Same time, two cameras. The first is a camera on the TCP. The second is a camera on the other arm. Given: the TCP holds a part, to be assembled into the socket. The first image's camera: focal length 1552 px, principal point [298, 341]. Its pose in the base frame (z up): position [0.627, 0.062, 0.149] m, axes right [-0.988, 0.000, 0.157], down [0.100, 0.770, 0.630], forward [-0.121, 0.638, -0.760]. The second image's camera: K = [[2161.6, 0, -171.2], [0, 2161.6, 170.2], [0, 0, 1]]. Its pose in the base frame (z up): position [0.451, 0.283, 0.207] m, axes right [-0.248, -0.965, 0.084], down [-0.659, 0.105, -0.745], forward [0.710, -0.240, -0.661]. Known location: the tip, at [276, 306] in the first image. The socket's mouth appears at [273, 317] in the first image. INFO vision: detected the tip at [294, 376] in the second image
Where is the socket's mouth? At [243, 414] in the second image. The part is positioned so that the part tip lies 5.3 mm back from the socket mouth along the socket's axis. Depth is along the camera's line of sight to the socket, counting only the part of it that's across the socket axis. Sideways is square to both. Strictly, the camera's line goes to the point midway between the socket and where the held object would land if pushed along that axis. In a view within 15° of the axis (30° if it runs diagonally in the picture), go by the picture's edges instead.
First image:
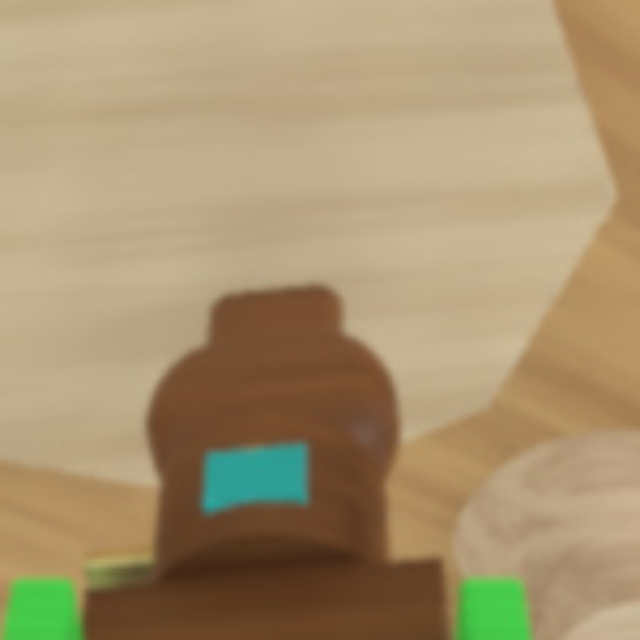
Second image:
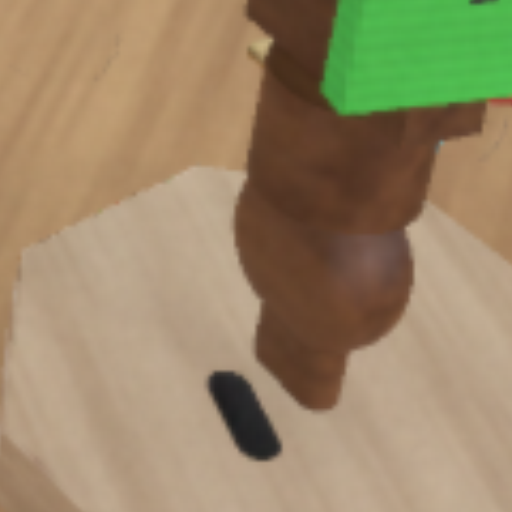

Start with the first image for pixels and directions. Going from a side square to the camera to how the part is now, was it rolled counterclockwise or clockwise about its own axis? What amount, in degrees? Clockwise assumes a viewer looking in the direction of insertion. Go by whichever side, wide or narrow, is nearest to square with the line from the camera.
counterclockwise, 9°

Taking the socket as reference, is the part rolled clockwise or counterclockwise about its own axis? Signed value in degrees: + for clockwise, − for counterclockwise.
-8

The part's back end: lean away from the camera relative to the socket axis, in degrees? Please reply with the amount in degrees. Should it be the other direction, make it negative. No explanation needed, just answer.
-2

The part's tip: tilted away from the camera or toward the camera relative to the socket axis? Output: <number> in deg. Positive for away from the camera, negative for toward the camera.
2

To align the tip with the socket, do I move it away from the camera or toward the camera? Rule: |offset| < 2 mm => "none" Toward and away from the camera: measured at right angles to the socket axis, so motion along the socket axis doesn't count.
away

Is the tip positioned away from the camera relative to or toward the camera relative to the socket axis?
toward

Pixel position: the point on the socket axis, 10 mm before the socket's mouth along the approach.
[287, 374]

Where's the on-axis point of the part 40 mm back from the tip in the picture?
[270, 584]

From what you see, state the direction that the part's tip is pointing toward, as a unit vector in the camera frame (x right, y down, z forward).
[0.00, -0.64, 0.77]

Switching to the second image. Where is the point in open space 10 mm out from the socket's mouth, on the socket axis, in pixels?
[260, 359]

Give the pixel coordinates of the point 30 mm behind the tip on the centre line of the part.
[337, 171]

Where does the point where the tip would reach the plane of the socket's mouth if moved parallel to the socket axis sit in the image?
[284, 405]

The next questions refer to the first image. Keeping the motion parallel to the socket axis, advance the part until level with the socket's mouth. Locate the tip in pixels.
[269, 277]

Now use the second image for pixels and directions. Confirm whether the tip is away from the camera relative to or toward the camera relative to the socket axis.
away

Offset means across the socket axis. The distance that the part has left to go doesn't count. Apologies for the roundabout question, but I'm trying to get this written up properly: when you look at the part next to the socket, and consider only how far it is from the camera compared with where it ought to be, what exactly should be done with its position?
Move it closer to the camera
